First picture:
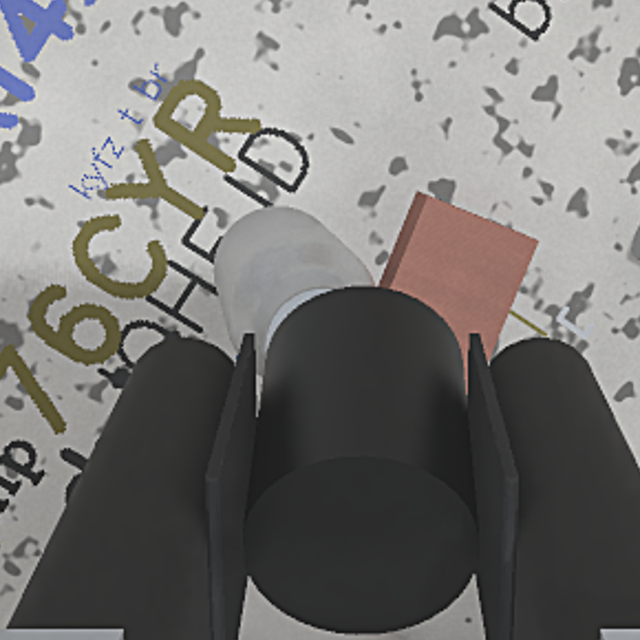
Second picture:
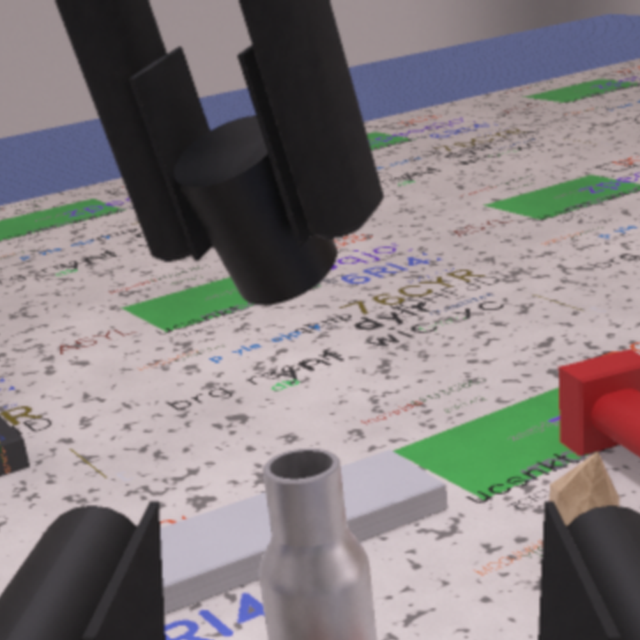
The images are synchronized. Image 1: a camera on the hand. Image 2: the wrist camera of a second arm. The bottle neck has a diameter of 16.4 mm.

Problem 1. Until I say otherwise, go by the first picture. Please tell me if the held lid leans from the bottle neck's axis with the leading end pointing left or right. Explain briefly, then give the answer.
Leading end at (364, 369)
20 mm back along its center line: (361, 488)
If it were straight, that would be at (396, 415)
The difference has a component of 31.5 px left
At about 10.45 px/mm, that's 31.5 / 10.45 = 3.0 mm
Its rear end leans asin(3.0 / 20) = 9° that way, so its leading end points right
So: Right

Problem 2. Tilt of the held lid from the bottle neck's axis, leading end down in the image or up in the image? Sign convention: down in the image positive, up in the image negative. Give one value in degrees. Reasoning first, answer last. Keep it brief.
Leading end at (364, 369)
20 mm back along its center line: (361, 488)
If it were straight, that would be at (396, 415)
The difference has a component of 76.9 px down in the image
At about 10.22 px/mm, that's 76.9 / 10.22 = 7.5 mm
Its rear end leans asin(7.5 / 20) = 22° that way, so its leading end points up in the image
So: -22

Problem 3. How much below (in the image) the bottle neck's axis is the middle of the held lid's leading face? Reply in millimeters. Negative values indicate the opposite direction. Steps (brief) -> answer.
Leading end at (364, 369), bottle neck at (323, 345)
Gap along the axis ≈ 40.2 mm
Pushed straight on, it lands at (320, 305)
Its miss has a component of 39.8 px up in the image
Scale that way ≈ 7.14 px/mm
Offset = 39.8 / 7.14 = 5.6 mm
So: -5.6

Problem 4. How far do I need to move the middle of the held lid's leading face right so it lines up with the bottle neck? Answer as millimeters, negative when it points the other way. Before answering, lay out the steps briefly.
Leading end at (364, 369), bottle neck at (323, 345)
Gap along the axis ≈ 40.2 mm
Pushed straight on, it lands at (320, 305)
Its miss has a component of 2.7 px left
Scale that way ≈ 7.22 px/mm
Offset = 2.7 / 7.22 = 0.4 mm
So: 0.4
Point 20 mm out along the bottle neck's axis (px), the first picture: (342, 377)
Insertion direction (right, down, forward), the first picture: [-0.15, -0.17, 0.97]
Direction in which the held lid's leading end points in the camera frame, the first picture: [0.01, -0.53, 0.85]
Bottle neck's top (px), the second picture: (301, 464)
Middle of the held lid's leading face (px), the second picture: (288, 270)
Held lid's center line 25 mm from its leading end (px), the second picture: (234, 166)
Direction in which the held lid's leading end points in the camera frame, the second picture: [0.36, 0.66, 0.66]
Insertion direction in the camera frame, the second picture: [0.09, 0.89, 0.45]
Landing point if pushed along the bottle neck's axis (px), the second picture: (310, 452)

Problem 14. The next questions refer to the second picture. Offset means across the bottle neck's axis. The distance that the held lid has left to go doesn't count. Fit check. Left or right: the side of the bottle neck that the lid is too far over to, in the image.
Right

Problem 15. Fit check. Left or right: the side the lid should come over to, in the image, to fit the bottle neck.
Left
